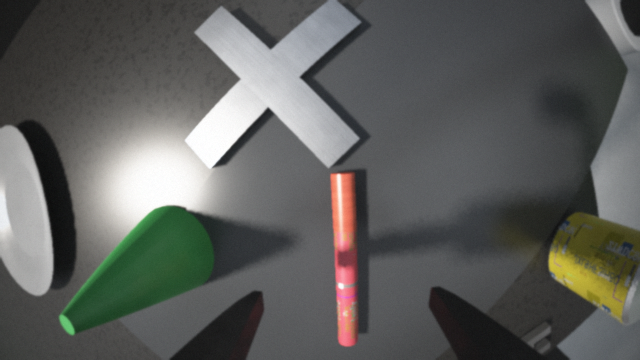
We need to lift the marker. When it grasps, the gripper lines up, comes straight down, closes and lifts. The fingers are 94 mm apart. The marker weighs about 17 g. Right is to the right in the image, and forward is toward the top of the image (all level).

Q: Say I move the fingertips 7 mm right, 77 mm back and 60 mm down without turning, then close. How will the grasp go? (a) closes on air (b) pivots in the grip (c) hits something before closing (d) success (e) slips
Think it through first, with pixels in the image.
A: Open fingertips: (293, 339) and (402, 336)
Their height above the table: 5 mm
Way in: clear.
The fingers overlap it by 11 mm from their tips.
Width at the pads: 15 mm
Once gripped, the pads press on it head-on.
Weight: about 17 g
Center of mass: (346, 267), 69 mm horizontally from the middle of where it's gripped
The pads can hold that.
Answer: d

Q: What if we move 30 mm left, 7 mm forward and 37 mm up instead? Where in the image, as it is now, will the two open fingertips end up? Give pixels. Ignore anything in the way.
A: (183, 319) and (392, 329)

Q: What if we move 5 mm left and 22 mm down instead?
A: (262, 282) and (410, 280)
